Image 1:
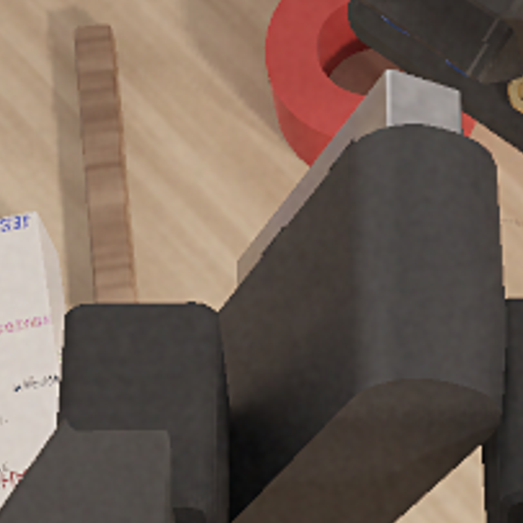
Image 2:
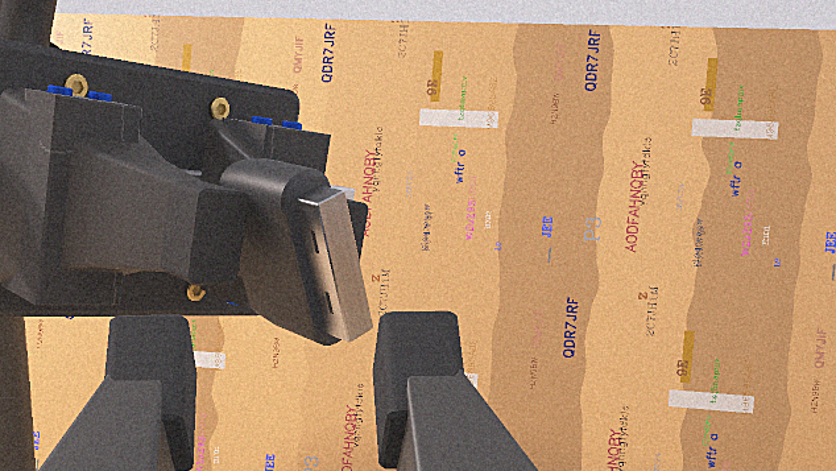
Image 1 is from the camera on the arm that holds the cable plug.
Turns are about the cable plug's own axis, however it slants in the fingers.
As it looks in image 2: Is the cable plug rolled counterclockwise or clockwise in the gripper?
Counterclockwise
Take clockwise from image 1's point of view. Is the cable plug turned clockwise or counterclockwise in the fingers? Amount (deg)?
Clockwise, 27 degrees
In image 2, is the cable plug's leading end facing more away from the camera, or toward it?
Toward
